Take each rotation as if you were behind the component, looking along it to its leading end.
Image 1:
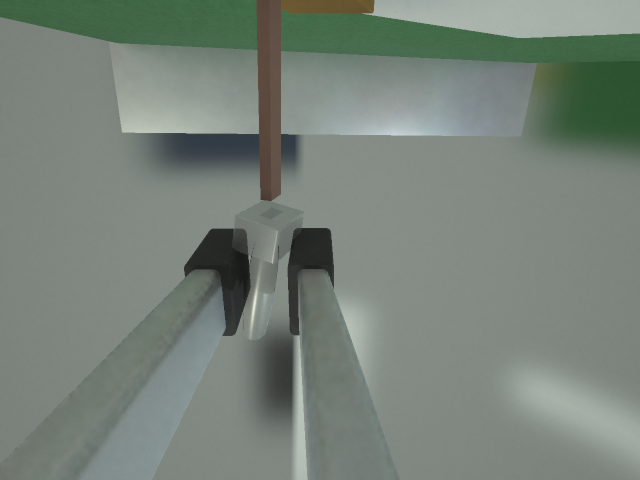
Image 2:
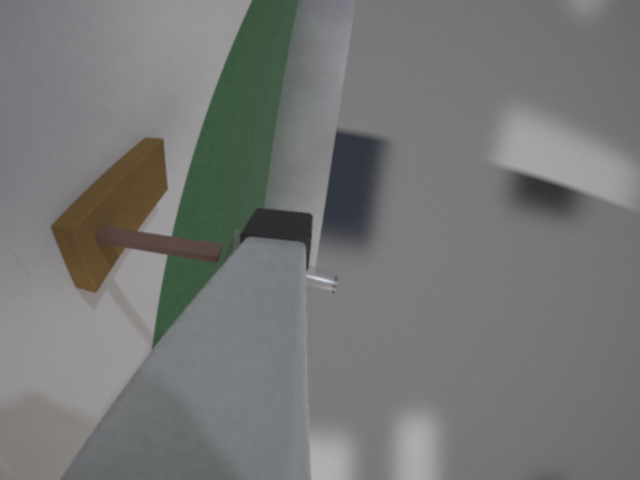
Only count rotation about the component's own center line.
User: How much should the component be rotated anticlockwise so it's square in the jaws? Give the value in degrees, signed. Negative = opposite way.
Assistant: -20.0
